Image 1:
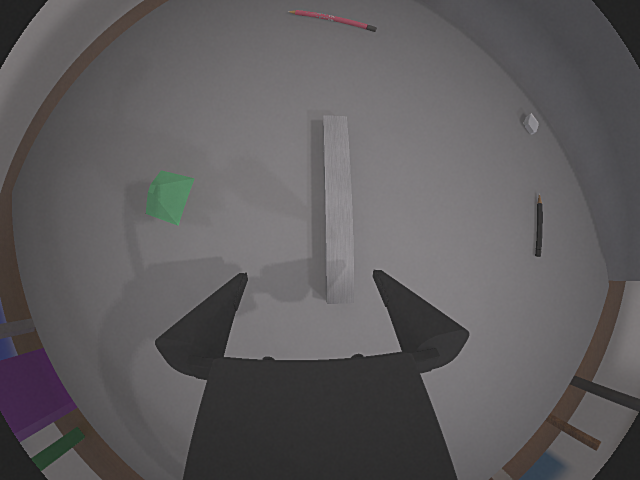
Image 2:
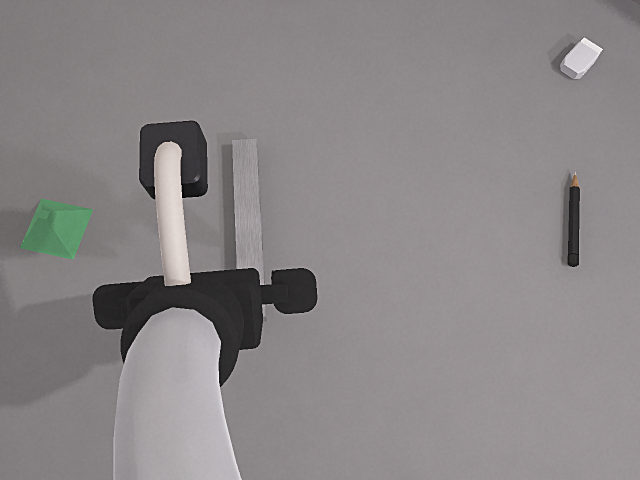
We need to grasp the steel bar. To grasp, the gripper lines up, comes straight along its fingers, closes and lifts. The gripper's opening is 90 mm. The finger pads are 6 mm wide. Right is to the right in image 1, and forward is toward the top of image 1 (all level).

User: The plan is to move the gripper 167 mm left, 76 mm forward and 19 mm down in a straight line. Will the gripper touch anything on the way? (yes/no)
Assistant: no
